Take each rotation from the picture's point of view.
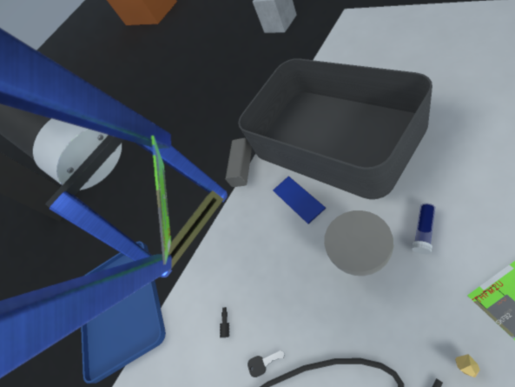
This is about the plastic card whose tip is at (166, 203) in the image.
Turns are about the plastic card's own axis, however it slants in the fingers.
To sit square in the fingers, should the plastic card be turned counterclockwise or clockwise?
Clockwise
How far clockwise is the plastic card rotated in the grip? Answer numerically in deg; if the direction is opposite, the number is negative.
-5
